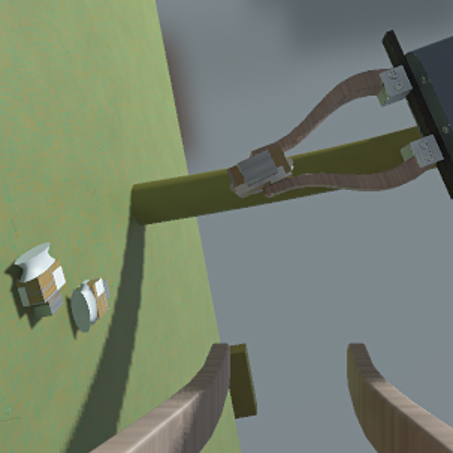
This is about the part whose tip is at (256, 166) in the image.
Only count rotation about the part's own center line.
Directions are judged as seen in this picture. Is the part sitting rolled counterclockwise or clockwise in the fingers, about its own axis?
Counterclockwise
